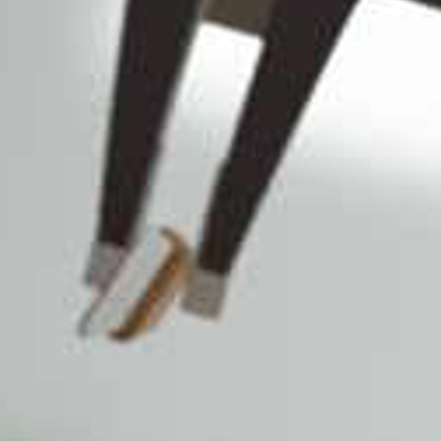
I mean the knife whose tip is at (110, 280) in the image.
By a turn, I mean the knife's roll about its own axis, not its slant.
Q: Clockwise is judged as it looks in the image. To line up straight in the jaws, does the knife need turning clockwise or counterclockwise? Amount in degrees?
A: Counterclockwise, 20°
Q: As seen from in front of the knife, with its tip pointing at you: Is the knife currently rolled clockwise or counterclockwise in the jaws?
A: Clockwise
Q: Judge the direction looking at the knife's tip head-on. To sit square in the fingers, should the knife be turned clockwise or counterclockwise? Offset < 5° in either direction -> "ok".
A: Counterclockwise
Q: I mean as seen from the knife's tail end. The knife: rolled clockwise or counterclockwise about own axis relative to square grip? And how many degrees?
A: Counterclockwise, 20°
